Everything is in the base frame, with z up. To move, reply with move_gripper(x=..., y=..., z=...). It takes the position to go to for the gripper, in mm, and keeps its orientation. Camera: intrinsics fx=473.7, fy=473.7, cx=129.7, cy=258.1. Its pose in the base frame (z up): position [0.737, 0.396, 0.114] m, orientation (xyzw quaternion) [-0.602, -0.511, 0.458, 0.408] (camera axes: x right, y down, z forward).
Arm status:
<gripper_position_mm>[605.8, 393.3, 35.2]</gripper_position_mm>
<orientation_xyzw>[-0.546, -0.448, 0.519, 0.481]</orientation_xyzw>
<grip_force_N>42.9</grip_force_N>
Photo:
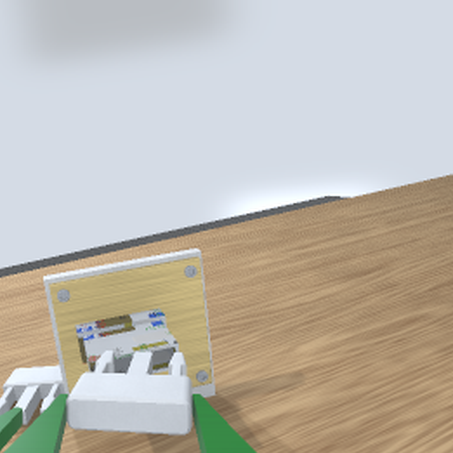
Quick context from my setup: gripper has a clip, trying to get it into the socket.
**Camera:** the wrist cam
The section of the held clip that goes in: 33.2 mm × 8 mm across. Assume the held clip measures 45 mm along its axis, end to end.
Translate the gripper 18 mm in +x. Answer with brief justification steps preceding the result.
Now at [605.8, 393.3, 35.2]
Move by [18.0, 0.0, 0.0]
x: 605.8 + 18.0 = 623.8
y: 393.3 + 0.0 = 393.3
z: 35.2 + 0.0 = 35.2
Answer: move_gripper(x=623.8, y=393.3, z=35.2)
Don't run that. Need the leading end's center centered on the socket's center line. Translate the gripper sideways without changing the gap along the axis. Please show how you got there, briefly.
Now at [605.8, 393.3, 35.2]
Move by [0.3, -2.4, -3.8]
x: 605.8 + 0.3 = 606.1
y: 393.3 - 2.4 = 390.9
z: 35.2 - 3.8 = 31.4
Answer: move_gripper(x=606.1, y=390.9, z=31.4)
